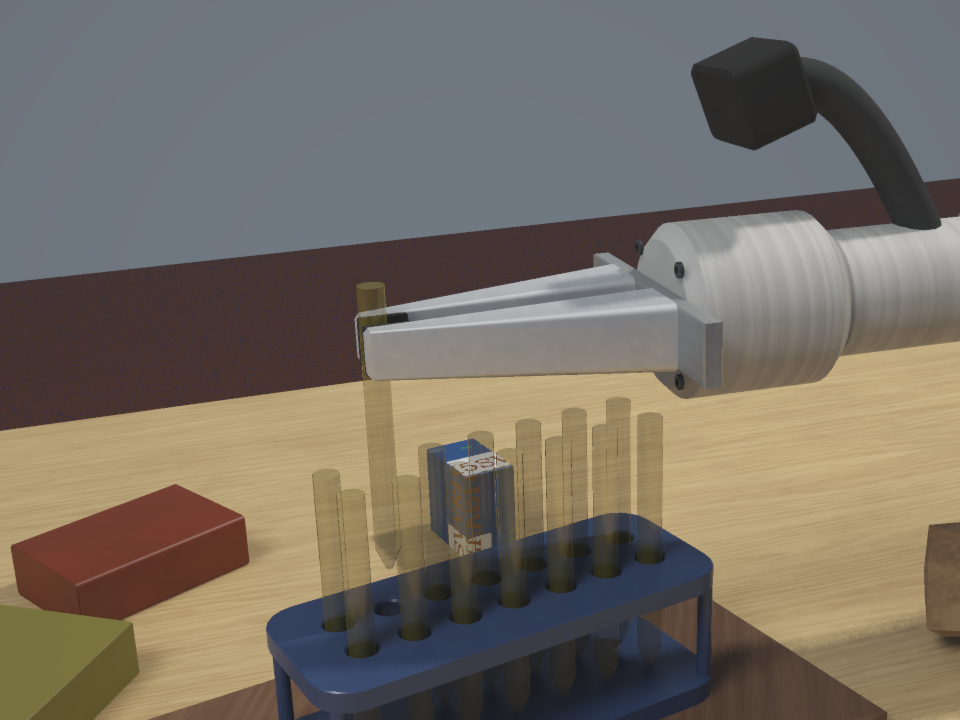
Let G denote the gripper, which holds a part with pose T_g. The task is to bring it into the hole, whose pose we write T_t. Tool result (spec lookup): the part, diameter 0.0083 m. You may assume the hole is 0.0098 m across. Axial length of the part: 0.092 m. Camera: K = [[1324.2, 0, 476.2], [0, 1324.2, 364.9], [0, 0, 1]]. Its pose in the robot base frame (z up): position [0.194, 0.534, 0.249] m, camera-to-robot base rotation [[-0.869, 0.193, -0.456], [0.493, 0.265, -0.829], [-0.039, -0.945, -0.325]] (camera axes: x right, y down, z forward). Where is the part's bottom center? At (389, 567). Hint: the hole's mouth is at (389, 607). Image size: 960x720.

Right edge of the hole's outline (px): (404, 606)
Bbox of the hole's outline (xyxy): [374, 600, 404, 615]
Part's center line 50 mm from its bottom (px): (379, 420)
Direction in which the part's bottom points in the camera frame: [0.04, 0.94, 0.32]
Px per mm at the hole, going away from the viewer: 1.5
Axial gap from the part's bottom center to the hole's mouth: 14.1 mm
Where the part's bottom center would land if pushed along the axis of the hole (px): (392, 607)
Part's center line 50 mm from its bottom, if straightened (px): (379, 420)
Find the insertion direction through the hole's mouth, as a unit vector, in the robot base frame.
[0.00, 0.00, -1.00]
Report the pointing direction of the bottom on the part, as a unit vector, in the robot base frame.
[0.00, 0.00, -1.00]
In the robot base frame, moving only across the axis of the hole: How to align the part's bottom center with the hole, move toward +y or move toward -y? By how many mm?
-y, 0.3 mm
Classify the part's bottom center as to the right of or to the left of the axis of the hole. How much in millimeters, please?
Right, 0.8 mm
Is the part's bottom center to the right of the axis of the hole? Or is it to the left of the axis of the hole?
Right
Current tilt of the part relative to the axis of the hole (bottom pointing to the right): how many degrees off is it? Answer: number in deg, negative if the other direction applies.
0
